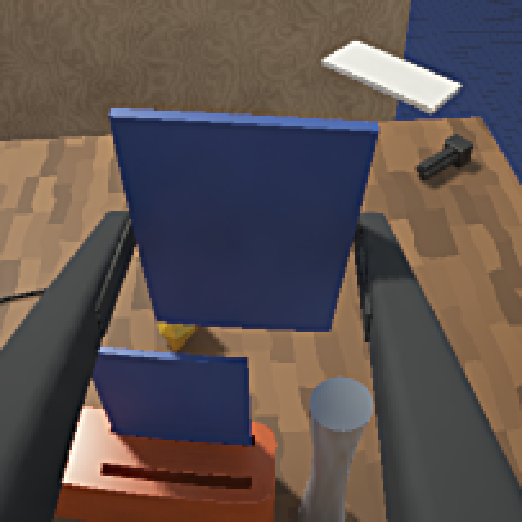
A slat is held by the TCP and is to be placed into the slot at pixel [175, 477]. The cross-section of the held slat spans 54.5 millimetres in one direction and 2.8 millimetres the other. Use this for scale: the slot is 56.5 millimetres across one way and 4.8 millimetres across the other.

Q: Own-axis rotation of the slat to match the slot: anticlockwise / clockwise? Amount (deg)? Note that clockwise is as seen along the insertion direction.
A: clockwise, 1°

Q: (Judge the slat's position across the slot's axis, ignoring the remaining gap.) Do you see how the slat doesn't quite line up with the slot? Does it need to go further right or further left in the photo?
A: It needs to go further left.

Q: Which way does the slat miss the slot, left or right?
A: right

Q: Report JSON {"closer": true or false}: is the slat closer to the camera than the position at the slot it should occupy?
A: {"closer": false}

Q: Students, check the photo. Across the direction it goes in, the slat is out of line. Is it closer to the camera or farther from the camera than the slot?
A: Farther

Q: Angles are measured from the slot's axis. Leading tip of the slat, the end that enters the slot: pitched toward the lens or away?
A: Away
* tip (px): (243, 324)
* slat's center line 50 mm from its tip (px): (242, 237)
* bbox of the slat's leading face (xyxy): [156, 315, 330, 332]
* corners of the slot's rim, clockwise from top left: (102, 463), (251, 477), (251, 488), (100, 474)
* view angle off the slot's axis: 25°
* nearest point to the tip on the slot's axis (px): (149, 388)
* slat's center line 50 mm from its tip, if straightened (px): (238, 208)
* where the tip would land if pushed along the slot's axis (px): (248, 423)
